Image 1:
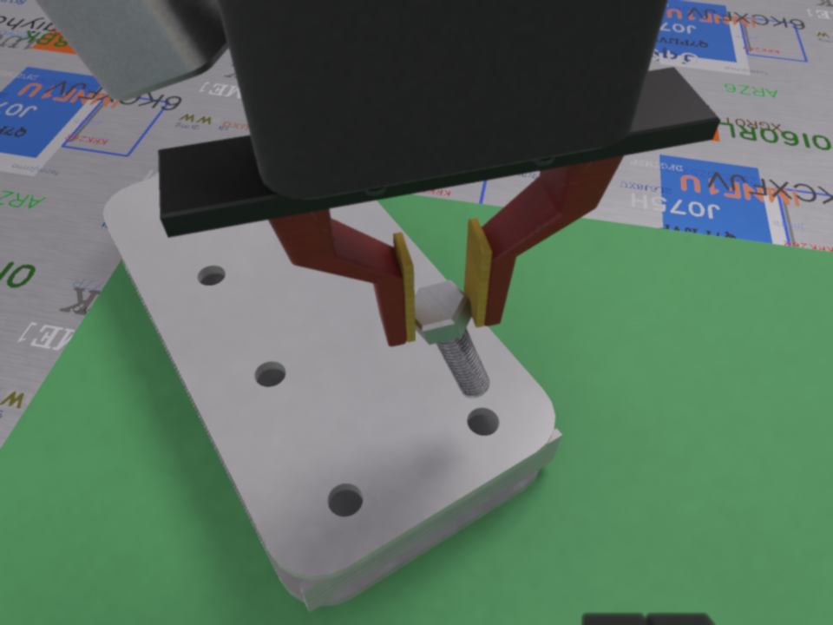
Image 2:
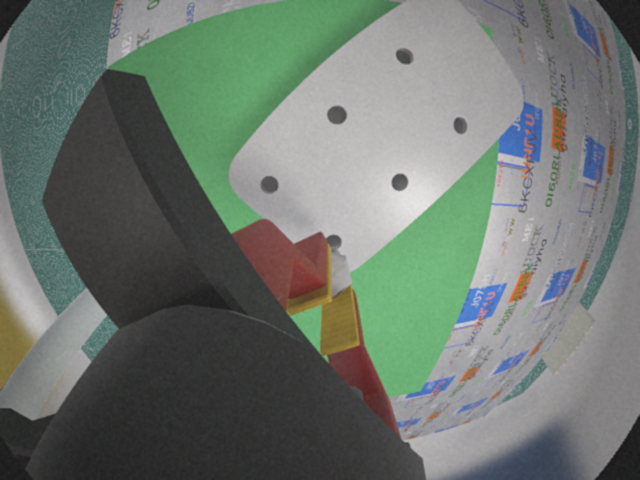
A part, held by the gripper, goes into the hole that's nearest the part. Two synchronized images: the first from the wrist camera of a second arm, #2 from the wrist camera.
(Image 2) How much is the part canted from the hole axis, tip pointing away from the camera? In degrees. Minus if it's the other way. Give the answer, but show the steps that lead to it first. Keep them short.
Tip at (331, 255)
10 mm back along its center line: (330, 259)
If it were straight, that would be at (332, 265)
The difference has a component of 5.8 px towards the camera
At about 1.73 px/mm, that's 5.8 / 1.73 = 3.4 mm
Its rear end leans asin(3.4 / 10) = 20° that way, so its tip points away from the camera
So: 20

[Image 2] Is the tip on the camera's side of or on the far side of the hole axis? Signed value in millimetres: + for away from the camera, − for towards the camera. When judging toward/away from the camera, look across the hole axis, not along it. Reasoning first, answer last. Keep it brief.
Image 2: tip at (331, 255), hole at (333, 242)
Image 1: tip at (475, 385), hole at (483, 421)
Let g be the gap along the axis, d the offset away from image 2's camera, and s the offset to the right in image 2
s ≈ -2.0 mm
In image 2 it looks 6.7 mm out along the axis: 0.45 g + 0.89 d + 0.01 s = 6.7
In image 1 it looks -4.6 mm across the axis (right is positive): 0.99 d - 0.11 s = -4.6
Solving: g = 24.6 mm, d = -4.9 mm
So: -4.9
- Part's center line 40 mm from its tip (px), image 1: (437, 306)
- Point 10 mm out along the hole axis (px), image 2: (334, 249)
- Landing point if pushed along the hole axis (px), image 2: (329, 235)
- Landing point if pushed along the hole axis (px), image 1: (468, 425)

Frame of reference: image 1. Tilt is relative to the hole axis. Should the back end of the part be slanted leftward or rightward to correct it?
It should be slanted rightward.
